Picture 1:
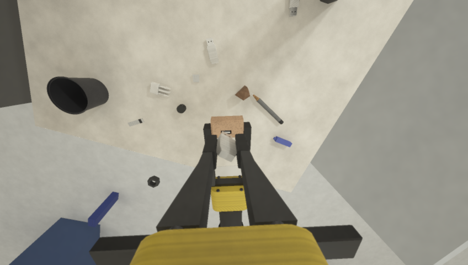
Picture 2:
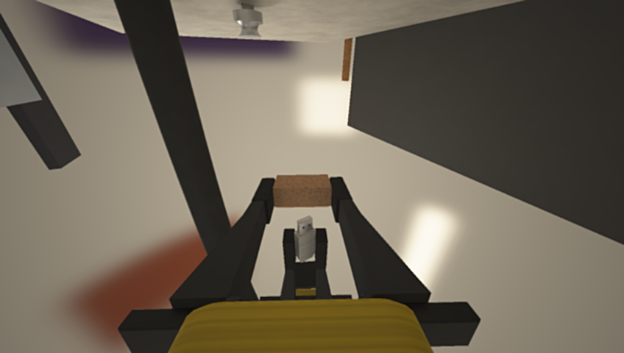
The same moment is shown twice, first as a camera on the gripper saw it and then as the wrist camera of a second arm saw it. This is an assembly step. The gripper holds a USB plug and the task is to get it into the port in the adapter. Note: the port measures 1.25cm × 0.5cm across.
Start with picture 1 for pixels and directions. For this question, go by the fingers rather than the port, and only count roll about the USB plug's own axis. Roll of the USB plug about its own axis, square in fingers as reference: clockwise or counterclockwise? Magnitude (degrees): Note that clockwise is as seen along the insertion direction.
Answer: Clockwise, 31.4°
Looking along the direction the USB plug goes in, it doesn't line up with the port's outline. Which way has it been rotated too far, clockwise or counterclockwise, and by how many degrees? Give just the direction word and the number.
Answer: clockwise 31.4
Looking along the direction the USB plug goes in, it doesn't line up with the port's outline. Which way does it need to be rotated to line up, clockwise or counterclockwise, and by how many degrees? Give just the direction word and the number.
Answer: counterclockwise 31.4
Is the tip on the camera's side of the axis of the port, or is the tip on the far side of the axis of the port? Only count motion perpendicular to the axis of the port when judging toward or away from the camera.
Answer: Camera's side
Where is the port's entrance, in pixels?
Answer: (226, 132)
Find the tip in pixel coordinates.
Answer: (226, 135)
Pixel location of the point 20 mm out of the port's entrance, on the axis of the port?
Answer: (226, 140)
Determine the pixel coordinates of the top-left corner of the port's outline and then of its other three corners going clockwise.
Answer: (220, 130), (231, 130), (231, 133), (220, 134)
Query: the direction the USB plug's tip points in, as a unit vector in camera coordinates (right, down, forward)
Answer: [-0.03, -0.38, 0.92]
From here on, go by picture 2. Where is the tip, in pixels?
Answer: (304, 219)
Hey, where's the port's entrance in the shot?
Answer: (304, 202)
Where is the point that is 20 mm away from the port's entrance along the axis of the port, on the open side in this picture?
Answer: (305, 225)
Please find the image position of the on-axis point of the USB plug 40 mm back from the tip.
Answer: (305, 254)
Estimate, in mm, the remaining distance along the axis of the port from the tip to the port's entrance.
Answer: 18 mm
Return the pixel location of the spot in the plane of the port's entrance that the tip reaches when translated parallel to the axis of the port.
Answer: (304, 198)
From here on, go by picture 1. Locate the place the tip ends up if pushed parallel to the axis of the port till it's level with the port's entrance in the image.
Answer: (226, 127)
